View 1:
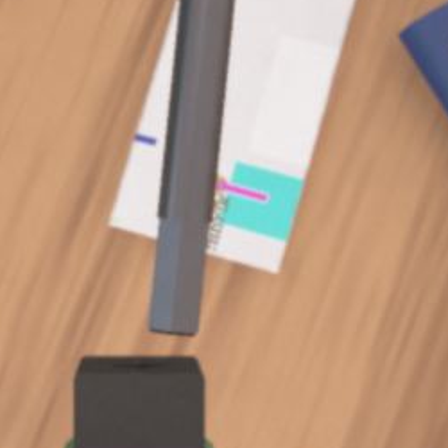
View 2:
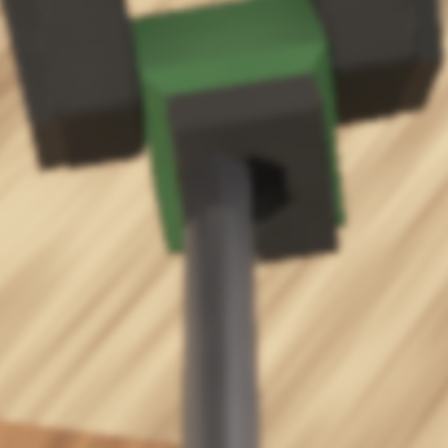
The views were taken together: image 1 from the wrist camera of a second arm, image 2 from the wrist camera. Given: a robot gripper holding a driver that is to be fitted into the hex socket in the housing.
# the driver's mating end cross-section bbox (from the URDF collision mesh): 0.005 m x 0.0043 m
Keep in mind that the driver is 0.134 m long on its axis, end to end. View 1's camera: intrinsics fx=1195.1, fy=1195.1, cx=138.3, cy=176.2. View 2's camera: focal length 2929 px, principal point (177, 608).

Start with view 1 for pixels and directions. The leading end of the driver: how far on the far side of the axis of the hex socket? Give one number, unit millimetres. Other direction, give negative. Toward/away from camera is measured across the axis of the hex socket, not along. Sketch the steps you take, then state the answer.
View 1: leading end at (172, 333), hex socket at (139, 364)
View 2: leading end at (218, 182), hex socket at (258, 192)
Let g be the gap along the axis, d the offset away from view 1's camera, and s the offset to the right in view 1
s ≈ 3.0 mm
In view 1 it looks 2.7 mm out along the axis: 0.99 g + 0.14 d = 2.7
In view 2 it looks -1.6 mm out along the axis: 0.37 g + 0.91 d - 0.16 s = -1.6
Solving: g = 3.1 mm, d = -2.5 mm
So: -2.5
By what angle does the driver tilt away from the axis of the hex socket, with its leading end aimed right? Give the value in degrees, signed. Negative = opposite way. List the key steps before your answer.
Leading end at (172, 333)
20 mm back along its center line: (196, 108)
If it were straight, that would be at (173, 107)
The difference has a component of 23.1 px right
At about 11.27 px/mm, that's 23.1 / 11.27 = 2.0 mm
Its tail end leans asin(2.0 / 20) = 6° that way, so its leading end points left
So: -6
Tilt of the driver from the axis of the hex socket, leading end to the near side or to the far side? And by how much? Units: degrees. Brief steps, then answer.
If it were straight, the driver would be seen about 83° from end-on
It's seen about 85° from end-on
Its tail end leans 85 - 83 = 2° to the far side, so its leading end points to the near side
So: near side, 2°
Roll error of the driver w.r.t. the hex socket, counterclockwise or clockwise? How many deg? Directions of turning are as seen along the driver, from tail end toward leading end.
clockwise, 7°
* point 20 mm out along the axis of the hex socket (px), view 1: (139, 142)
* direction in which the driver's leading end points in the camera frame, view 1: [-0.11, 0.99, -0.05]
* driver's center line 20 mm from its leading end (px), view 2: (219, 303)
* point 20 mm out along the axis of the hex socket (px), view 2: (291, 298)
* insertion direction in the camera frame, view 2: [-0.09, -0.48, 0.87]
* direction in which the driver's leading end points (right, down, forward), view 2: [0.01, -0.53, 0.85]
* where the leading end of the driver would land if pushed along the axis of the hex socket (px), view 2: (214, 167)
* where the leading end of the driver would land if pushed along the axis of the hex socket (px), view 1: (172, 368)
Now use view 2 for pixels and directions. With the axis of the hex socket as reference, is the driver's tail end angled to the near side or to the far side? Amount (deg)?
far side, 1°
